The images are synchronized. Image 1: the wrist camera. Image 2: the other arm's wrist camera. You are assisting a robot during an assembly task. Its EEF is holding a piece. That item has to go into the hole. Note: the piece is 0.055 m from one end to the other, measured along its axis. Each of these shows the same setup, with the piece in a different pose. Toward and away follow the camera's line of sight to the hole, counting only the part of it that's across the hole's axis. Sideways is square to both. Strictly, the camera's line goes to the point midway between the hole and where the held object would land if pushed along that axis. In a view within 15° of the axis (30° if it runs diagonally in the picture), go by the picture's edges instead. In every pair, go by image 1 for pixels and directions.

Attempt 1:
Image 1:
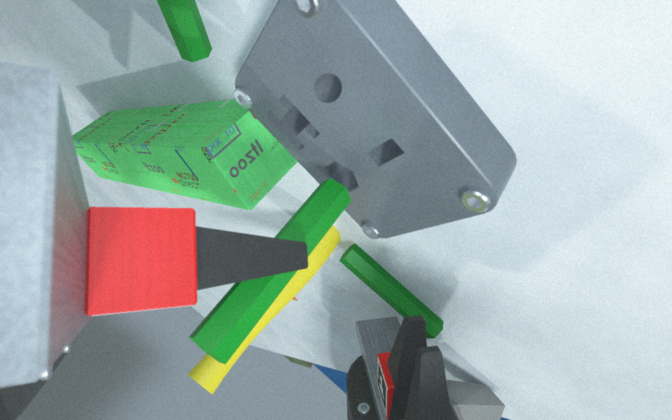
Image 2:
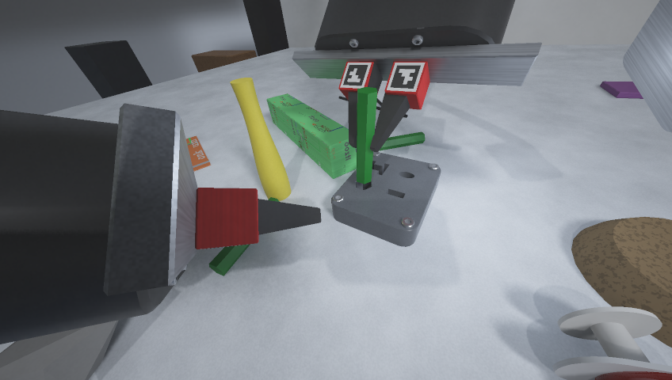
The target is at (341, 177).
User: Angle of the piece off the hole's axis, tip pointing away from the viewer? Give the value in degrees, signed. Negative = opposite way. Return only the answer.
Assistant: 2
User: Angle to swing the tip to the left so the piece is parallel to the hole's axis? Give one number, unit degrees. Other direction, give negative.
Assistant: 0
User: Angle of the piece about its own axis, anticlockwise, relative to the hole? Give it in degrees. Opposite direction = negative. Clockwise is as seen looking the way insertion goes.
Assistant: -1

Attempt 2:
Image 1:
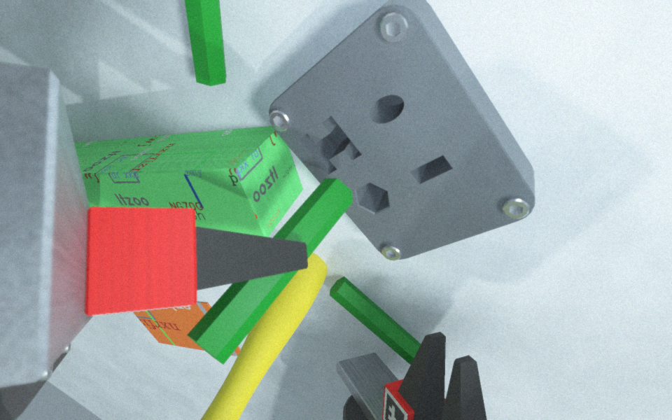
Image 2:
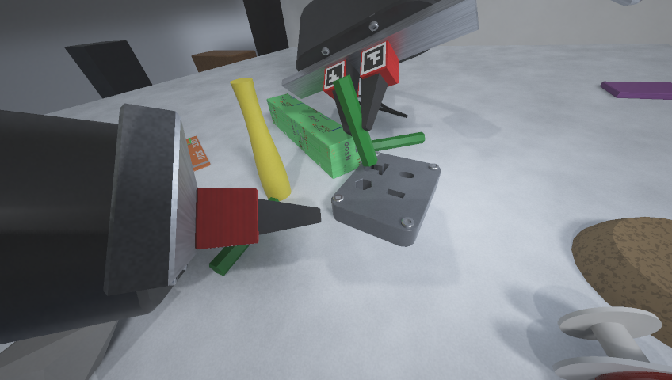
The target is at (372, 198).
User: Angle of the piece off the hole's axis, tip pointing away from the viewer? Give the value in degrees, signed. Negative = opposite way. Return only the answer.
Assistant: -18
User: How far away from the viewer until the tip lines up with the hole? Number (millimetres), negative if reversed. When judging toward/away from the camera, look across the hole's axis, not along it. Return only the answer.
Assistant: 5
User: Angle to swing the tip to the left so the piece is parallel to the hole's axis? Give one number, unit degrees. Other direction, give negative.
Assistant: 8
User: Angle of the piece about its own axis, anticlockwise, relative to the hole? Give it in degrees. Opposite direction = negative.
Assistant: -13

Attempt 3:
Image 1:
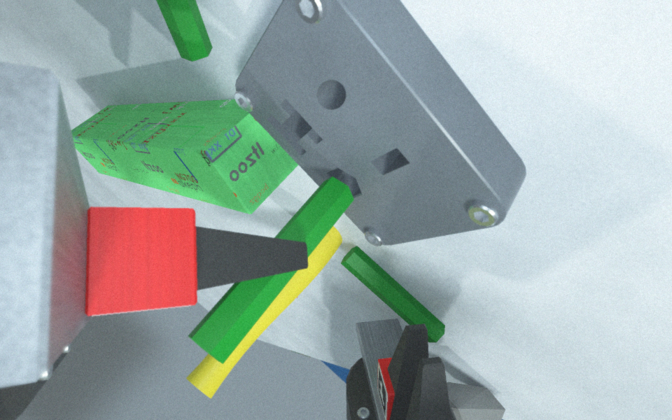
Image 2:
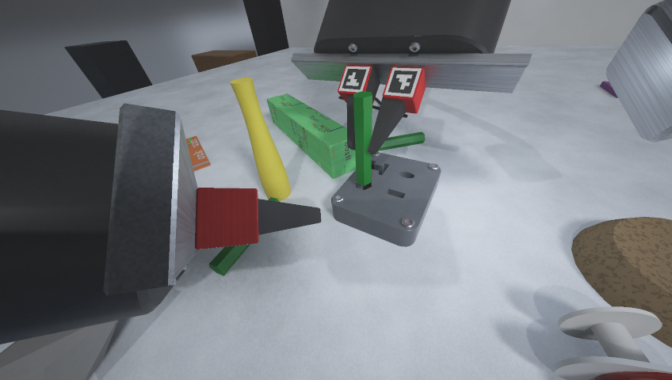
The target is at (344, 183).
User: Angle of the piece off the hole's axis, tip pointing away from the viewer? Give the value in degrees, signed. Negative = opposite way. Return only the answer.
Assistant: 0
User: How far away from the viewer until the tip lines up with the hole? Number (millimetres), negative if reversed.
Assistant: 0
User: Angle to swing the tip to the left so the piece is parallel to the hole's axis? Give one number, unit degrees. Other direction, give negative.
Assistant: 0
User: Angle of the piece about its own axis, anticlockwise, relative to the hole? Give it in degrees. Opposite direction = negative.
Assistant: 0

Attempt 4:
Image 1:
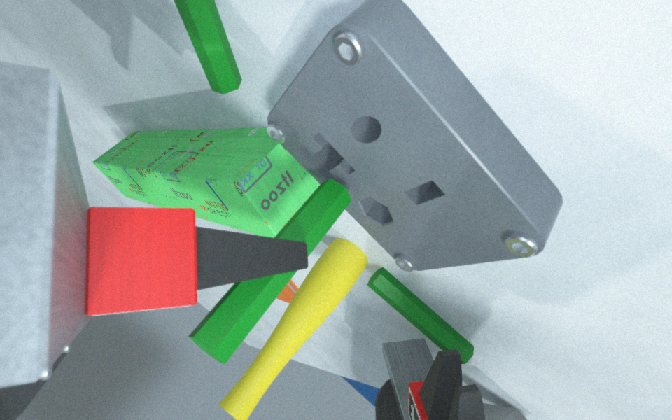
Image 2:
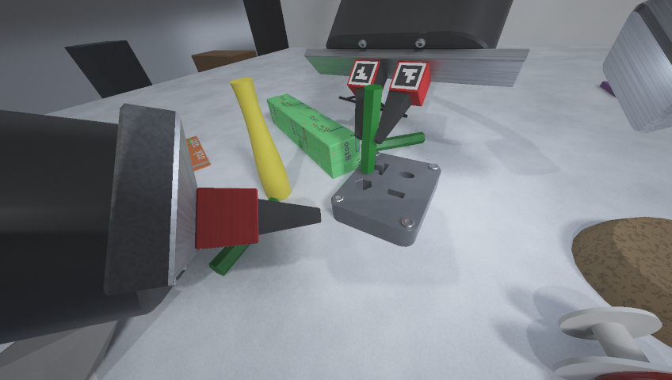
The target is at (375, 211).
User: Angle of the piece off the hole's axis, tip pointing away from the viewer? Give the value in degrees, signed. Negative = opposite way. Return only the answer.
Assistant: 3
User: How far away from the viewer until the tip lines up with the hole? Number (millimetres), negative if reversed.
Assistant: 0
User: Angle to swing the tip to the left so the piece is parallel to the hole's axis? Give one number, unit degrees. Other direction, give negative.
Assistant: -1
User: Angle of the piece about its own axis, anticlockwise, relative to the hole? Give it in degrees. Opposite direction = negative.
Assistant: -2
